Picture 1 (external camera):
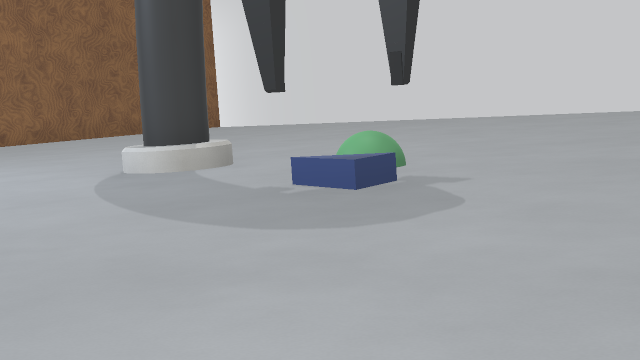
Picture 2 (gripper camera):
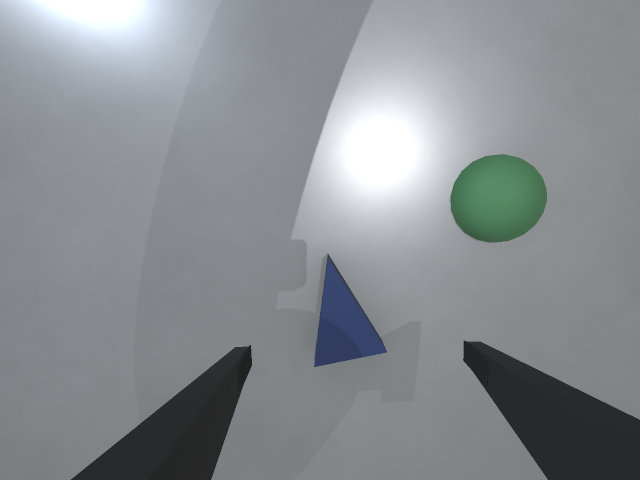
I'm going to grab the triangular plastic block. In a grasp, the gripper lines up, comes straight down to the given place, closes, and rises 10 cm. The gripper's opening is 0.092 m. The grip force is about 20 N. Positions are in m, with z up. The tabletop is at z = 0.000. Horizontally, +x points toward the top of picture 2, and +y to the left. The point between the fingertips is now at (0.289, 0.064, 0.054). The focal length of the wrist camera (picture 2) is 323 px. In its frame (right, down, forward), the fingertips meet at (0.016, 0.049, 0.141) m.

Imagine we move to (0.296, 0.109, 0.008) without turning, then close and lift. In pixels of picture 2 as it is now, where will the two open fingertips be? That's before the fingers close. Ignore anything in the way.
(192, 305) and (351, 301)

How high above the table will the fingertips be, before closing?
0.008 m

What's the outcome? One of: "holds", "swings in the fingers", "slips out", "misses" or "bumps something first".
bumps something first

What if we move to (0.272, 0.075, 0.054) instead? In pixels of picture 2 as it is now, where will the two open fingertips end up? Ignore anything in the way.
(226, 390) and (435, 385)

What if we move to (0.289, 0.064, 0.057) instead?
(250, 358) and (466, 353)
